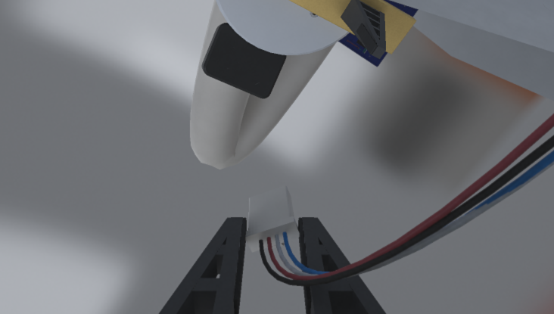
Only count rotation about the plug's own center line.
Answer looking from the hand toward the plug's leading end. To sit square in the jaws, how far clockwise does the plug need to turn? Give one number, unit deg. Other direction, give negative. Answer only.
+20

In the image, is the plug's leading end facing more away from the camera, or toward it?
Away

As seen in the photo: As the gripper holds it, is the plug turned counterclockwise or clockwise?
Counterclockwise
